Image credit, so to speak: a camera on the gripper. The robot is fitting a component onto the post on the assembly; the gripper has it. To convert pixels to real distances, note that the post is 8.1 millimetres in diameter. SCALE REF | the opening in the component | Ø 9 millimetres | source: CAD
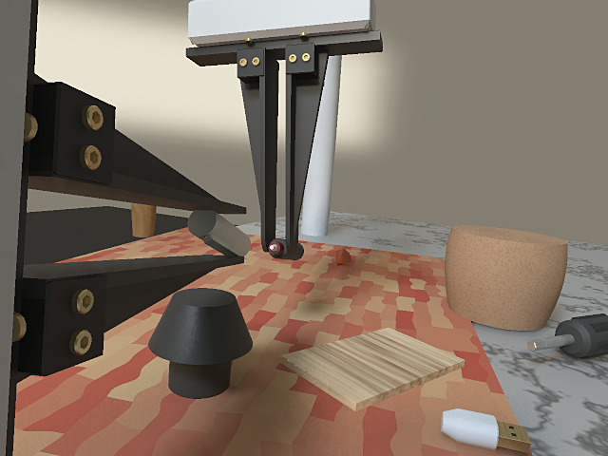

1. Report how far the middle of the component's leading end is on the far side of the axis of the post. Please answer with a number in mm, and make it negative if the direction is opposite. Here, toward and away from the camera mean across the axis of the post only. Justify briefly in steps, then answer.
Leading end at [238, 245], post at [271, 247]
Gap along the axis ≈ 58.3 mm
Pushed straight on, it lands at [276, 250]
Its miss has a component of 5.3 px towards the camera
Scale that way ≈ 1.63 px/mm
Offset = 5.3 / 1.63 = 3.3 mm
Final answer: -3.3
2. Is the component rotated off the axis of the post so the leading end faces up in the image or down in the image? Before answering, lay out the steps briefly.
Leading end at [238, 245]
30 mm back along its center line: [206, 224]
If it were straight, that would be at [209, 241]
The difference has a component of 16.4 px up in the image
At about 2.52 px/mm, that's 16.4 / 2.52 = 6.5 mm
Its rear end leans asin(6.5 / 30) = 13° that way, so its leading end points down in the image
Final answer: Down
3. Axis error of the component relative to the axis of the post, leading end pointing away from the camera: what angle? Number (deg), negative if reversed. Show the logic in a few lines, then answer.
Leading end at [238, 245]
30 mm back along its center line: [206, 224]
If it were straight, that would be at [209, 241]
The difference has a component of 6.6 px away from the camera
At about 2.3 px/mm, that's 6.6 / 2.3 = 2.9 mm
Its rear end leans asin(2.9 / 30) = 6° that way, so its leading end points towards the camera
Final answer: -6
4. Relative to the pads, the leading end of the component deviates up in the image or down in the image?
Down
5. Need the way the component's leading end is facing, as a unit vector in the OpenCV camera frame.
[0.29, 0.32, 0.90]
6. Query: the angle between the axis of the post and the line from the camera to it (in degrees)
18 degrees
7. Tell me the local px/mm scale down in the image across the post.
1.7
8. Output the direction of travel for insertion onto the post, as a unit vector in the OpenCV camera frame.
[0.24, 0.10, 0.97]
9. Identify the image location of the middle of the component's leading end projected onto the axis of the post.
[232, 241]
